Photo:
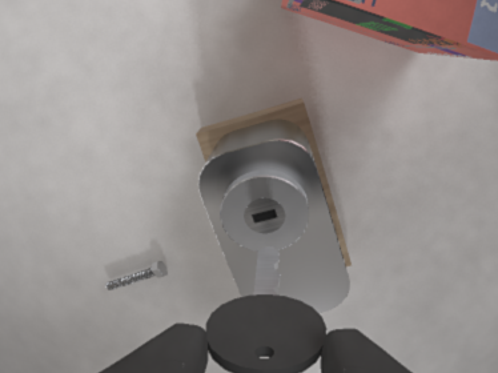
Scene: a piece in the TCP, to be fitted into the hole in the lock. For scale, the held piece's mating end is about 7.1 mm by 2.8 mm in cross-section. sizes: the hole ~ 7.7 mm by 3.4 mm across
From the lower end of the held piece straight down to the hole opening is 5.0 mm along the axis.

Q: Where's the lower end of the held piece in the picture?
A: [269, 250]

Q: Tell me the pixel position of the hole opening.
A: [264, 216]

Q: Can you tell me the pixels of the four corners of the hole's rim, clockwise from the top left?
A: [251, 214], [274, 208], [277, 217], [254, 223]

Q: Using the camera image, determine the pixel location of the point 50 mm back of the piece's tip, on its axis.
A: [263, 367]

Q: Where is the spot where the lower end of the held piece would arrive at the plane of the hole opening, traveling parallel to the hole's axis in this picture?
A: [270, 243]

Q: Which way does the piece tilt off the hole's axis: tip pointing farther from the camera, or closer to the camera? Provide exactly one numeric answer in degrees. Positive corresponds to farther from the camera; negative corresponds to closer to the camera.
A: 0

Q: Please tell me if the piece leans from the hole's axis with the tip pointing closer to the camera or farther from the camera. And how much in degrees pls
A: 0 degrees

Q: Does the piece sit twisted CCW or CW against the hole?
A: It sits twisted 18° CW.

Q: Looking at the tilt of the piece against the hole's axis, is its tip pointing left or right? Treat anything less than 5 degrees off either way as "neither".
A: neither

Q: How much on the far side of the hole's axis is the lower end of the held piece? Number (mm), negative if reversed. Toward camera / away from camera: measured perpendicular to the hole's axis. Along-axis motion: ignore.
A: 10.2
